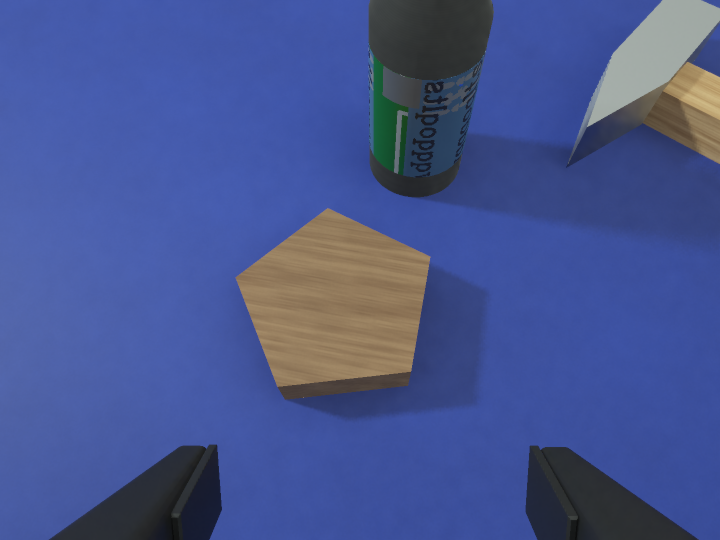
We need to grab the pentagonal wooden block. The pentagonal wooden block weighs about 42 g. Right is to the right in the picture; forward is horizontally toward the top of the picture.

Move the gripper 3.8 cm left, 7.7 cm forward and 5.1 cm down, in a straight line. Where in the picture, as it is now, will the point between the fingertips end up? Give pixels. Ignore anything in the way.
(272, 280)

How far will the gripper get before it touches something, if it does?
About 8.6 cm

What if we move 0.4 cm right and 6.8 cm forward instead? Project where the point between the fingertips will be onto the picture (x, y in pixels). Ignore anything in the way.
(383, 230)

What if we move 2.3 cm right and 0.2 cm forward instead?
(469, 468)
